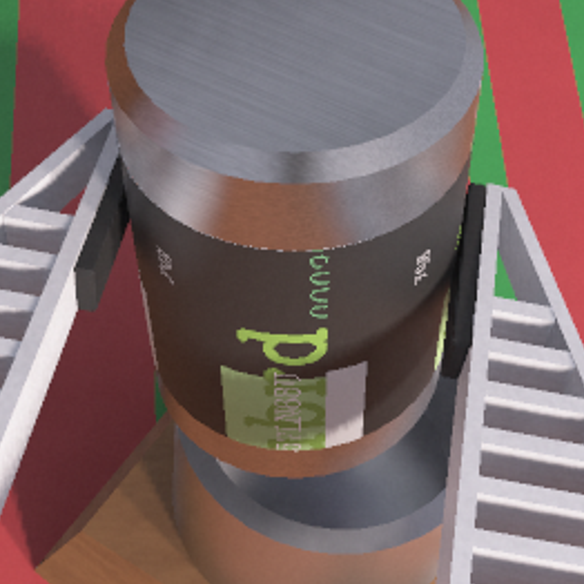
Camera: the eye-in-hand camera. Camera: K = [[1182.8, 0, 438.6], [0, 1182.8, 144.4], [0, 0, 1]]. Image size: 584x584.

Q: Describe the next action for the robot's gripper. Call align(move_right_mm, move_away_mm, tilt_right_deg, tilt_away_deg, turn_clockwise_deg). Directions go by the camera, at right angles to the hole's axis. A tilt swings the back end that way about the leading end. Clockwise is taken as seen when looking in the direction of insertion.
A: align(6.5, 0.2, 6, -1, 0)

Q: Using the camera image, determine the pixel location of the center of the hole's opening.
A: (340, 396)

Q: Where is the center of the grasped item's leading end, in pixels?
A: (300, 357)

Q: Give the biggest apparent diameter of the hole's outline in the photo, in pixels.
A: 277 px

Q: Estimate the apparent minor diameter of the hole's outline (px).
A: 244 px

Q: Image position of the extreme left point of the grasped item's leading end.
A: (176, 341)

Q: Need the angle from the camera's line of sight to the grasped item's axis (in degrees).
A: 34°

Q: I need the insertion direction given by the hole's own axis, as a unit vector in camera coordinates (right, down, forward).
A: [-0.18, 0.67, 0.72]

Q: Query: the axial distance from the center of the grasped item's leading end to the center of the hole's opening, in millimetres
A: 8.4 mm

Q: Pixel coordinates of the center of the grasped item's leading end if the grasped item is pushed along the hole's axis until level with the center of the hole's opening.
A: (294, 389)

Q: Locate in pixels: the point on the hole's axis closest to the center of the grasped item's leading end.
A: (348, 364)
